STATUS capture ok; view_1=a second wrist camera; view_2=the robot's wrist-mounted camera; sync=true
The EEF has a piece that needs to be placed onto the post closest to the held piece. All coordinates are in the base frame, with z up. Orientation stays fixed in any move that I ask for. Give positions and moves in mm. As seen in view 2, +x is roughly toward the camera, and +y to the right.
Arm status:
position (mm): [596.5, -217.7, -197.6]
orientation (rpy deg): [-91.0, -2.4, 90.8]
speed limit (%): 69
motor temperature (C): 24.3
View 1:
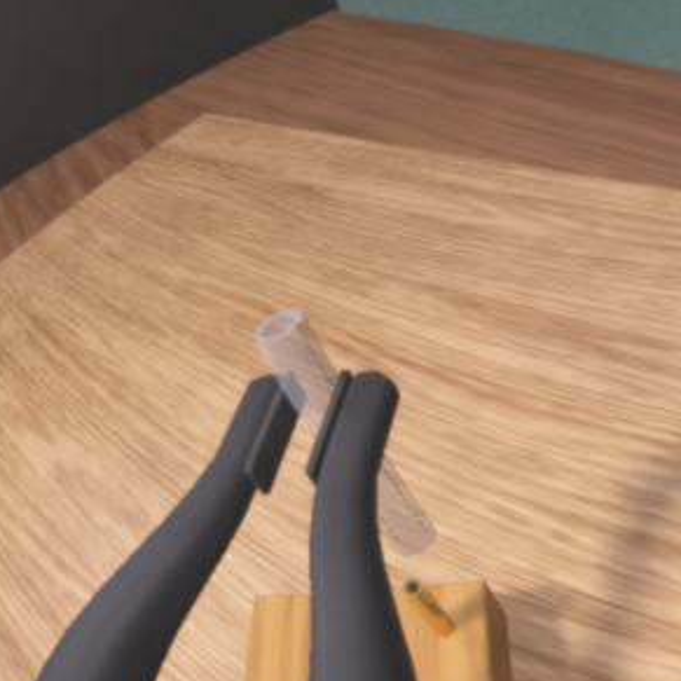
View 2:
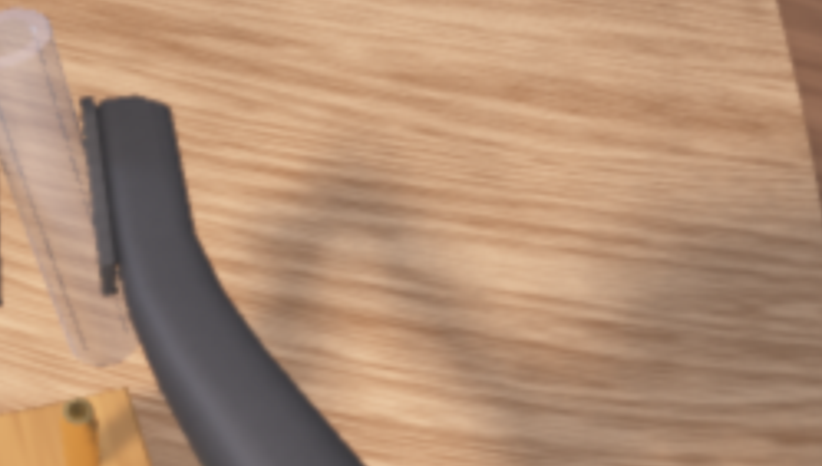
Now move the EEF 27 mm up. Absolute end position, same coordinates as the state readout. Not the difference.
[596.5, -217.7, -170.6]
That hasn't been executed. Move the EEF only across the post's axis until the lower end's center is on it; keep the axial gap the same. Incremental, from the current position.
[4.5, -4.2, 0.0]
